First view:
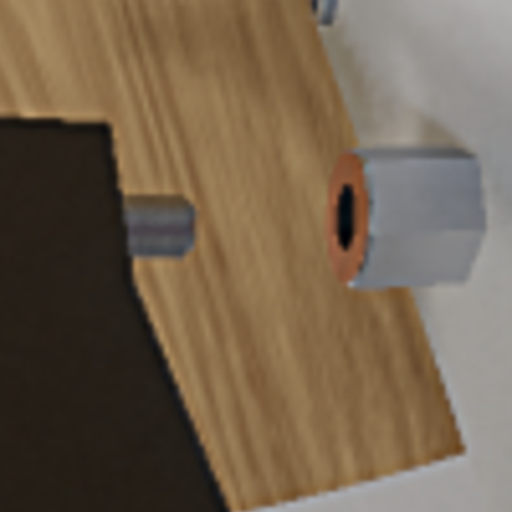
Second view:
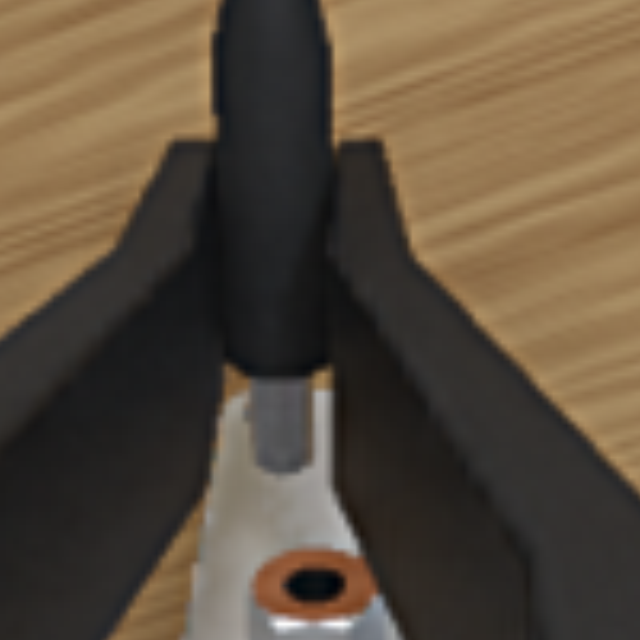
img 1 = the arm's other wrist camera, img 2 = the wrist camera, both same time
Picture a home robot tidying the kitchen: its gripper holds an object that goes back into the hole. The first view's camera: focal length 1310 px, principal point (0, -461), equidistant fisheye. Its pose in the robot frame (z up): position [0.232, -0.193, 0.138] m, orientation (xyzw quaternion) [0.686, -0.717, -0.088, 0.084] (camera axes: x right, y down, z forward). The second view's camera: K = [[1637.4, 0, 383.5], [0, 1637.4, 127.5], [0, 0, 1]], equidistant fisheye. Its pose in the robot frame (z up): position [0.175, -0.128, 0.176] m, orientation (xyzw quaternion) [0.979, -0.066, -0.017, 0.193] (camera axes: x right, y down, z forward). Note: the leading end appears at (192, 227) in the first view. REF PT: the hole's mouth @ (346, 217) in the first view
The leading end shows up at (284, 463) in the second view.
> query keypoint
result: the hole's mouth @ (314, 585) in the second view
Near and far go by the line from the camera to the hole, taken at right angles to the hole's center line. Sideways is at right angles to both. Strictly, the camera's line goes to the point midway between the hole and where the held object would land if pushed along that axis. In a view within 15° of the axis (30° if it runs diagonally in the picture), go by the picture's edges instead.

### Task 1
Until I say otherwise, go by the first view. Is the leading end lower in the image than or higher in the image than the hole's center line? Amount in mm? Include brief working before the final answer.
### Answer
Leading end at (192, 227), hole at (346, 217)
Gap along the axis ≈ 12.3 mm
Pushed straight in, it lands at (336, 227)
Its miss has a component of 9.6 px down in the image
Scale that way ≈ 11.69 px/mm
Offset = 9.6 / 11.69 = 0.8 mm
Answer: lower, 0.8 mm

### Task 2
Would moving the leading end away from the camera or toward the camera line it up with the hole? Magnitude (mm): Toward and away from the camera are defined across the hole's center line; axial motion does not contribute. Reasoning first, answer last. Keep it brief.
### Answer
The first view: leading end at (192, 227), hole at (346, 217)
The second view: leading end at (284, 463), hole at (314, 585)
Let g be the gap along the axis, d the offset away from the first view's camera, and s the offset downward in the first view
s ≈ 0.8 mm
In the first view it looks 12.5 mm out along the axis: 0.95 g + 0.31 d = 12.5
In the second view it looks -2.3 mm across the axis (right is positive): -0.64 d - 0.77 s = -2.3
Solving: g = 12.3 mm, d = 2.6 mm
Answer: toward, 2.6 mm
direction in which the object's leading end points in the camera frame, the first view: [1.00, 0.09, 0.02]
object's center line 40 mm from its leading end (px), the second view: (270, 18)
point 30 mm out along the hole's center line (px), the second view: (307, 289)
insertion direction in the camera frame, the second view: [0.00, 0.92, 0.38]
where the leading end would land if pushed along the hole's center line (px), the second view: (288, 575)
